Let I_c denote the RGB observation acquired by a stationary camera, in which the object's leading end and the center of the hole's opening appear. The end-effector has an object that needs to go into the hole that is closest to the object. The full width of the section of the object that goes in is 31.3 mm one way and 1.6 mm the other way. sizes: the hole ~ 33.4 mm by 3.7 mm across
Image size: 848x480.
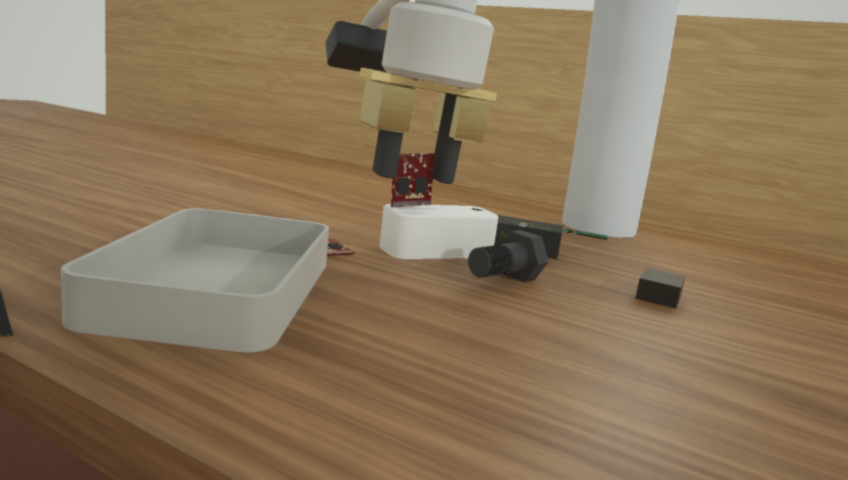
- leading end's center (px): (410, 206)
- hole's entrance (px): (416, 208)
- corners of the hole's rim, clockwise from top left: (394, 207), (434, 208), (437, 209), (396, 208)
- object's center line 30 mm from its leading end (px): (414, 165)
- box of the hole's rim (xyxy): [394, 207, 437, 209]
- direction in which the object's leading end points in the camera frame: [-0.08, 0.94, 0.34]
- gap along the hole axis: 3 mm
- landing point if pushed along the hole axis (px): (410, 210)
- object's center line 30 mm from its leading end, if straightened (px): (415, 164)
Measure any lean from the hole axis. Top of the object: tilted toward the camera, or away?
Toward
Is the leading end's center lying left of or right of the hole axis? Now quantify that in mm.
left, 4 mm
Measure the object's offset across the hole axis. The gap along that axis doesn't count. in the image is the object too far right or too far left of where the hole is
too far left
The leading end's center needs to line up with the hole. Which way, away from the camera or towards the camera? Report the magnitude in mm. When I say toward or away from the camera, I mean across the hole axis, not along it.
Can't tell exactly from this view: probably between 9 mm away and 25 mm away. A closer look or another angle would help.
